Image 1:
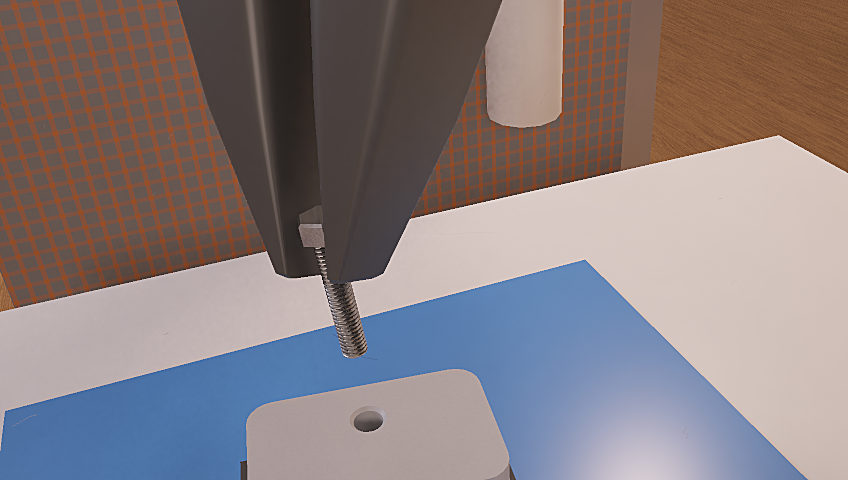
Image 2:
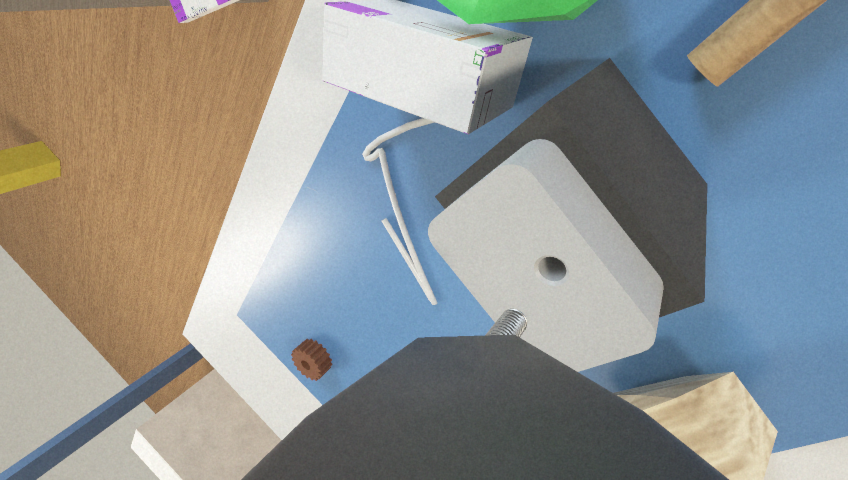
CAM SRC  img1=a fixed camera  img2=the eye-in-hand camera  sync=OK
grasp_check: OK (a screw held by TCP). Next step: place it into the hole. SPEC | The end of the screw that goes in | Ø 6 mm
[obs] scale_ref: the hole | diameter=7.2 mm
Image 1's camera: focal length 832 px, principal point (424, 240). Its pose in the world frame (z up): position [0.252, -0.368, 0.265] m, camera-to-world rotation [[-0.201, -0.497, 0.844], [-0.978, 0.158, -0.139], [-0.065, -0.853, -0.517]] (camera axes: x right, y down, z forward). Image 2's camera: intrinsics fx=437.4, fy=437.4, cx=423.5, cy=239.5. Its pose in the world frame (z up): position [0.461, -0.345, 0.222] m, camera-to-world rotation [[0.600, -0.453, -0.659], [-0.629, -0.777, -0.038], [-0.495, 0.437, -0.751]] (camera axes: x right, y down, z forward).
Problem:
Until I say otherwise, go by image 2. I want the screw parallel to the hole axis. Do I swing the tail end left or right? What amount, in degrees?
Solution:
3° right

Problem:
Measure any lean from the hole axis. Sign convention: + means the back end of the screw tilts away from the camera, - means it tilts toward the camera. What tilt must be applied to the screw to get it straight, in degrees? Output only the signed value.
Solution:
+6

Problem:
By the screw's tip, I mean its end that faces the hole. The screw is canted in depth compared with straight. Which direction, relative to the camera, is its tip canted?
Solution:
Away from the camera

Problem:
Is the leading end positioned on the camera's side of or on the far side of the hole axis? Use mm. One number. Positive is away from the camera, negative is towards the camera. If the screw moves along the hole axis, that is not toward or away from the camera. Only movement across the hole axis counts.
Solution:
1.0
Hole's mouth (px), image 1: (368, 418)
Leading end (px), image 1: (355, 351)
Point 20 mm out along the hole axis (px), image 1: (359, 353)
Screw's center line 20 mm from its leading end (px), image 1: (335, 276)
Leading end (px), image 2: (514, 320)
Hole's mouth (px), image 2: (551, 270)
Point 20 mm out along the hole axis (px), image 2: (526, 314)
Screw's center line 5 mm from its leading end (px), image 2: (506, 331)
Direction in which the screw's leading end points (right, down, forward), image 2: [0.51, -0.32, 0.80]
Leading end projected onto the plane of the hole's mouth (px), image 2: (544, 270)
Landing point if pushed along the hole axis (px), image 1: (365, 423)

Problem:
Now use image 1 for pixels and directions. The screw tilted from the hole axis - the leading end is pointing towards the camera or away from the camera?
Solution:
Towards

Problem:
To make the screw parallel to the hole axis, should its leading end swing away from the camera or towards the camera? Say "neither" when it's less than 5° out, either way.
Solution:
neither
